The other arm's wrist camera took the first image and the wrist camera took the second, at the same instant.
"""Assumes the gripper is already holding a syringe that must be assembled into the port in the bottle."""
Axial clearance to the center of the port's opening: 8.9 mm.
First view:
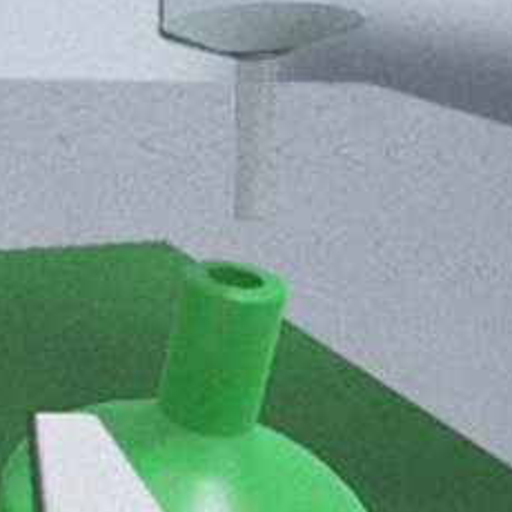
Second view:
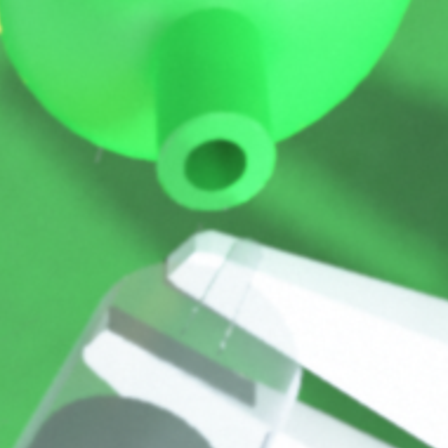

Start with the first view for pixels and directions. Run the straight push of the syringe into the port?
Not yet. Swing the syringe's tail end 10 degrees right and 19 degrees to the near side, pivoting on its leading end. Move the syringe 5 mm to the far side. Then slide it straight in.
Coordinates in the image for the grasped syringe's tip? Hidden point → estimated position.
[251, 218]
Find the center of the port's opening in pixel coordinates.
[235, 277]
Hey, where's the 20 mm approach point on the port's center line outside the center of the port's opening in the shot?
[273, 107]
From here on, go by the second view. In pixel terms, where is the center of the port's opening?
[215, 165]
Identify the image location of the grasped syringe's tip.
[246, 253]
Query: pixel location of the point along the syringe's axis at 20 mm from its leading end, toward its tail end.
[192, 359]
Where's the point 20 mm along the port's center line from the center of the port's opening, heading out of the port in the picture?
[224, 298]
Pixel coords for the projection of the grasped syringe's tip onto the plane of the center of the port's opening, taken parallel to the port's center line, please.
[241, 196]
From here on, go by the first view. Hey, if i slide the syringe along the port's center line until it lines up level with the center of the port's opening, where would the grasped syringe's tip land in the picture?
[234, 293]
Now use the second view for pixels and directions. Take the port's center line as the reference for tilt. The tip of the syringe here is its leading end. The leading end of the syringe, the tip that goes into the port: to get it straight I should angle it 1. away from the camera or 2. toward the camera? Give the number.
2
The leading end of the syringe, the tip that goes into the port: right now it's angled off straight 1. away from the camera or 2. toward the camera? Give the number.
1
